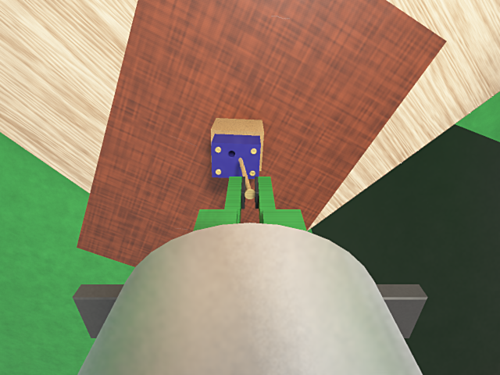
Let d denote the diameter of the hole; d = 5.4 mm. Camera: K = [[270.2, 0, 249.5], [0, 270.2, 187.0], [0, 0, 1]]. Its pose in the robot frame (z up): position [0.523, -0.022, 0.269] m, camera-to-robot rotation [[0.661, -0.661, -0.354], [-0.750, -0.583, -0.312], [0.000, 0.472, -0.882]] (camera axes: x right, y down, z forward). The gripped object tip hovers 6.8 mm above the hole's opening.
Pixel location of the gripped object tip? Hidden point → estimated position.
(239, 157)
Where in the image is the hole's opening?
(231, 154)
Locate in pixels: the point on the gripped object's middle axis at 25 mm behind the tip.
(243, 170)
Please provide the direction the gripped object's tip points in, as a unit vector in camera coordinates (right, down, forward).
[-0.14, -0.46, 0.88]
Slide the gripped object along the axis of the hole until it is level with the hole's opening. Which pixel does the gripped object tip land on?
(240, 154)
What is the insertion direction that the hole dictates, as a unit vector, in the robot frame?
[0.00, 0.00, -1.00]
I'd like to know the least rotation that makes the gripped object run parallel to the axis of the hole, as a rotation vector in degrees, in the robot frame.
[-6, -5, 0]
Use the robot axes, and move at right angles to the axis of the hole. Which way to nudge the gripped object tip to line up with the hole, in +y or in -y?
+y
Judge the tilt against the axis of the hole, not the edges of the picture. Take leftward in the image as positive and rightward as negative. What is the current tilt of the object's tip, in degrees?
8°
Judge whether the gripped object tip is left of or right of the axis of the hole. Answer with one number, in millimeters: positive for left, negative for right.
-7
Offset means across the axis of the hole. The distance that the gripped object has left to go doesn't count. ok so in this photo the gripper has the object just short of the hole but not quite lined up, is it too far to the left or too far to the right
too far to the right
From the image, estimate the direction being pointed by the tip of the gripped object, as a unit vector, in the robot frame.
[-0.09, 0.10, -0.99]
